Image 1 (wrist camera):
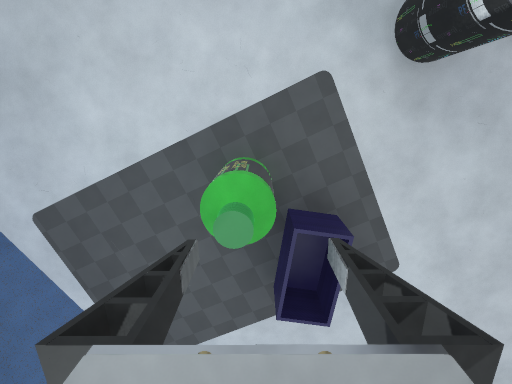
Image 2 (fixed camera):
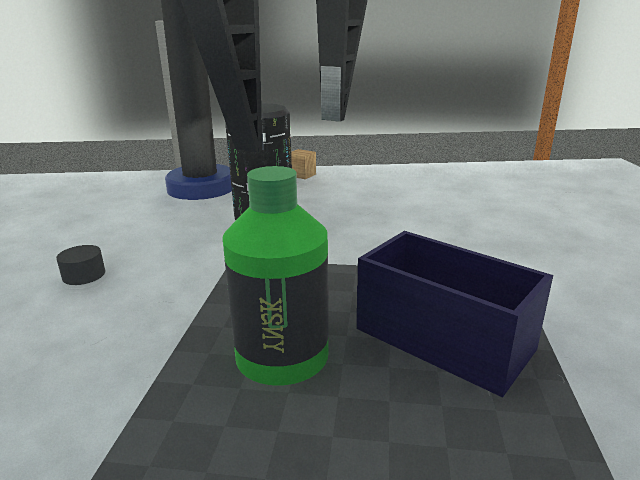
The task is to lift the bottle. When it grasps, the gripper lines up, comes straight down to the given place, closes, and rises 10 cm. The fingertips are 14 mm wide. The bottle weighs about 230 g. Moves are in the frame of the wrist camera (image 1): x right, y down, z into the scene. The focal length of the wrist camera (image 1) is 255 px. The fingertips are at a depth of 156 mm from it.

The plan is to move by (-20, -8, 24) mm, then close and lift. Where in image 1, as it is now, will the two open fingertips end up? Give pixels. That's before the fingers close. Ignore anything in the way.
(177, 230) and (289, 229)

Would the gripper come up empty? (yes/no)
no
